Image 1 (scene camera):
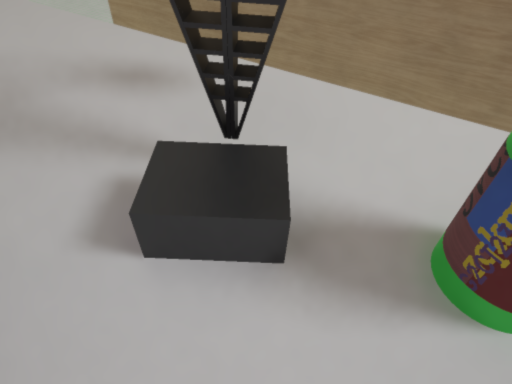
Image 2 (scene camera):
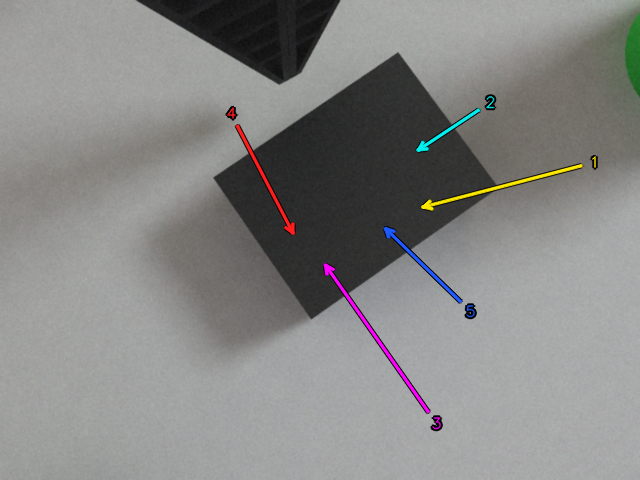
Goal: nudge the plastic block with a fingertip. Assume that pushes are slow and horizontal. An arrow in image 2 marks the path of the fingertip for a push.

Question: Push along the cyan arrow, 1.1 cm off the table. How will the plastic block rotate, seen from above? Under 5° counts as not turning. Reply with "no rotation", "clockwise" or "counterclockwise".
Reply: no rotation
